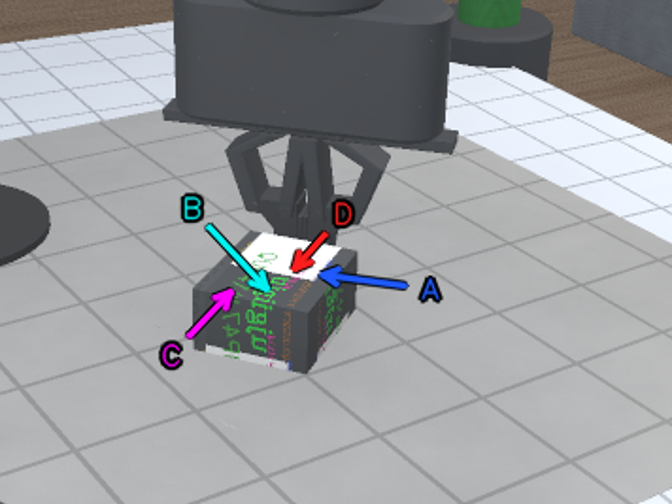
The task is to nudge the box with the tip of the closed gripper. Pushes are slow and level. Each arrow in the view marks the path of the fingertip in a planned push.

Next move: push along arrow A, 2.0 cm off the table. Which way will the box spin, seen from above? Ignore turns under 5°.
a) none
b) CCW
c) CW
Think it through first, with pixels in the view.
The push goes from (404, 285) to (322, 274).
In the view, it goes mostly left.
The center of mass is at (277, 299). Projected to the push's height, it's at (277, 289).
The push's line passes above the center of mass.
Pushing left, above the center of mass, turns it counterclockwise.
Answer: b
